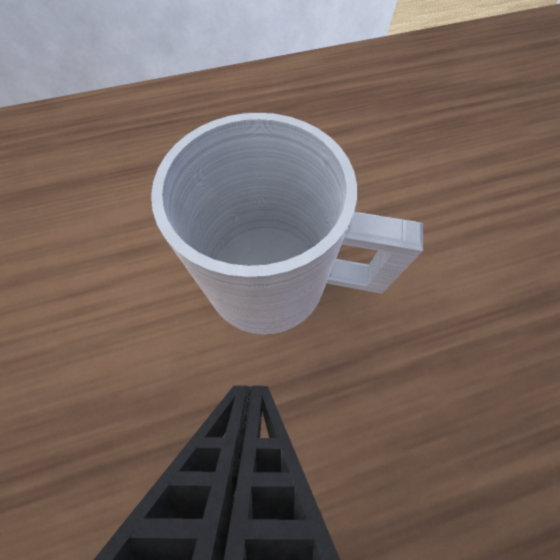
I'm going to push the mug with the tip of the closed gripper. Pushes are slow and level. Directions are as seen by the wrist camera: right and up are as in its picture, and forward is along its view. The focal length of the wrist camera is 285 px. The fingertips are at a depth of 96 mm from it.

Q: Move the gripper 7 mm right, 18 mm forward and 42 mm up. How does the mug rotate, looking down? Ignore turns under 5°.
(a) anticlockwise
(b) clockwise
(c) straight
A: c

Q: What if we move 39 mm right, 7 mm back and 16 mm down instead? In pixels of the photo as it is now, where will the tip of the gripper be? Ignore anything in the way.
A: [372, 452]

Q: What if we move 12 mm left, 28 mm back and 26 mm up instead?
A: [186, 329]

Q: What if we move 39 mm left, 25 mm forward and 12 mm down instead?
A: [164, 397]

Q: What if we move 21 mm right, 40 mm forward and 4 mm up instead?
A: [303, 351]
